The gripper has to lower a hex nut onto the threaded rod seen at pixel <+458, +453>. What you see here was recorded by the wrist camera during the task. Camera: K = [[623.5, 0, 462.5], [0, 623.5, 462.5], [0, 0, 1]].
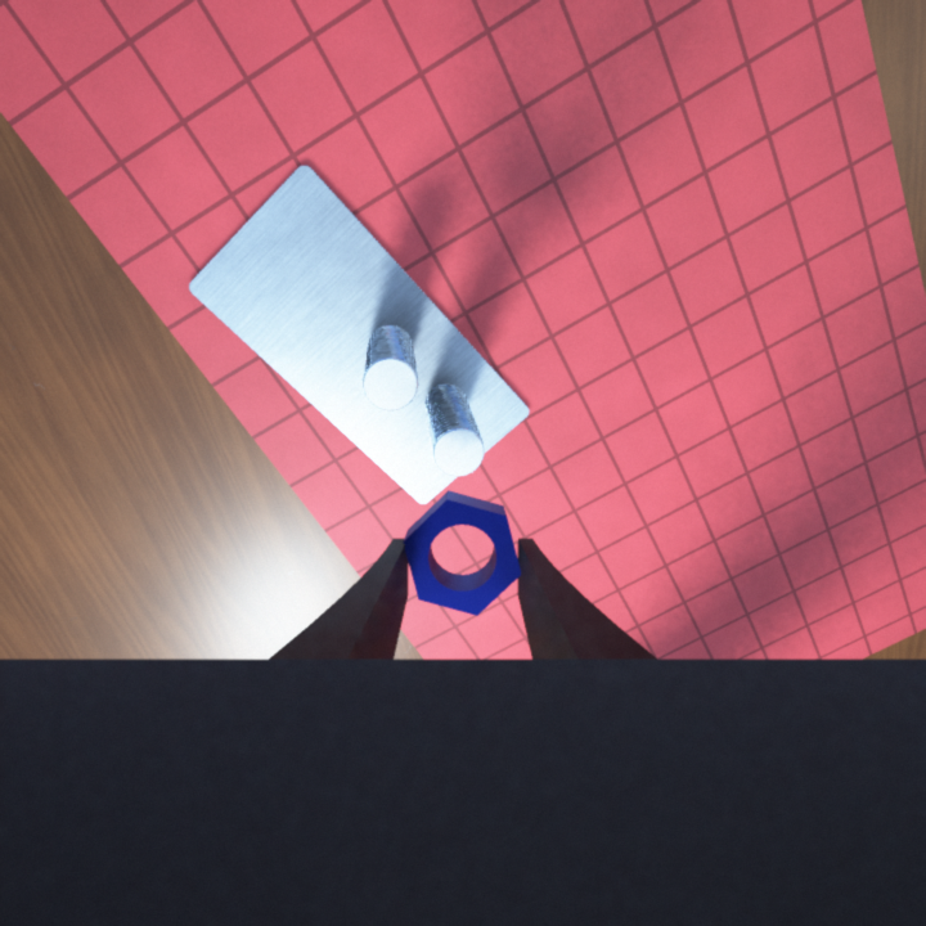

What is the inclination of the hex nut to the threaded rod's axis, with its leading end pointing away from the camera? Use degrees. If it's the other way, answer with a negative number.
+17

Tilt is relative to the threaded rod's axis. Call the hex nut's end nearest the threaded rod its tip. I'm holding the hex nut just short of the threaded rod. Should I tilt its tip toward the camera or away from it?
Toward the camera.

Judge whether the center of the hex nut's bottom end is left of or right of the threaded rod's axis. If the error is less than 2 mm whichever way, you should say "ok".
Left

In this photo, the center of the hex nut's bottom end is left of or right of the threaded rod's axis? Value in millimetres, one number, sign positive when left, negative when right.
+4.7

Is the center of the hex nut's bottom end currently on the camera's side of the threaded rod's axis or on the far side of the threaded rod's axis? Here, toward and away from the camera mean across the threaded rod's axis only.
Far side

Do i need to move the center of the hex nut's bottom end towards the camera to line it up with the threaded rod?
Yes

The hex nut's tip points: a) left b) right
b

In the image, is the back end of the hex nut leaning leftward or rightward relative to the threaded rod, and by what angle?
Leftward, 2°

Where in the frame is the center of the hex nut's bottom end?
[462, 544]

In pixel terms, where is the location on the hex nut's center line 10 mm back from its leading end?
[462, 554]

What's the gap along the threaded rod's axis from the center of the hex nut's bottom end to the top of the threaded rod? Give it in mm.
28.9 mm

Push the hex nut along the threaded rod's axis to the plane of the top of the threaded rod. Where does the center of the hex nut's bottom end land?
[452, 495]
